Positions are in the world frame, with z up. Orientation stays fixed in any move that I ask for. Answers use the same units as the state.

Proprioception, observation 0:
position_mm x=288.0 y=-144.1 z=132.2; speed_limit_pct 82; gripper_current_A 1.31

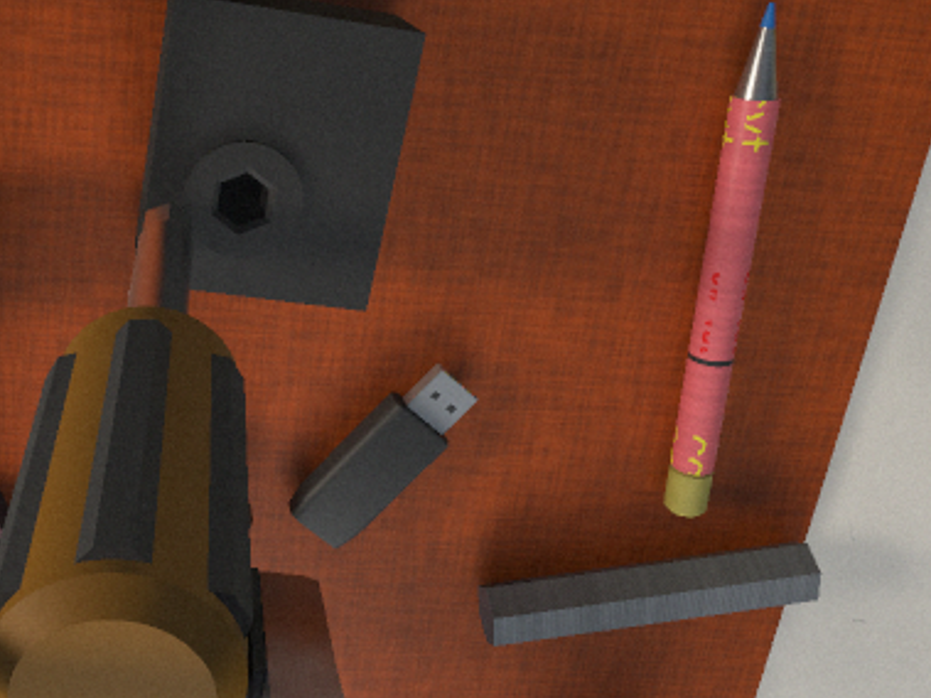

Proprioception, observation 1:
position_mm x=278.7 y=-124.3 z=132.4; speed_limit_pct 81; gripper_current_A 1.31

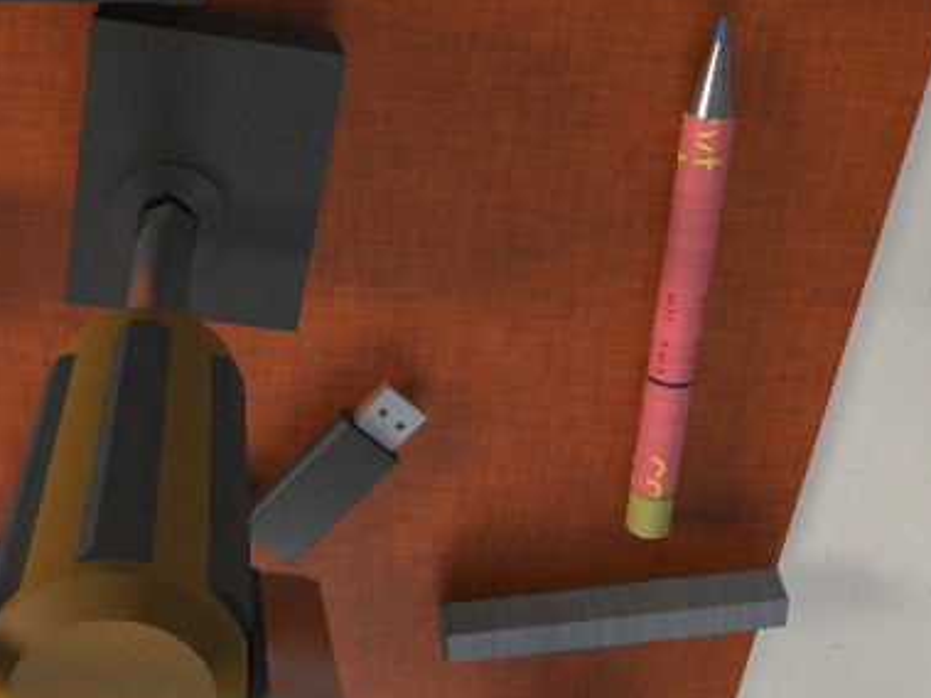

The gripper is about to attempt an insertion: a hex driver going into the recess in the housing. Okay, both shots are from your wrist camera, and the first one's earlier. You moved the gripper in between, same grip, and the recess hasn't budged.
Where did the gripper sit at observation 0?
x=288.0 y=-144.1 z=132.2
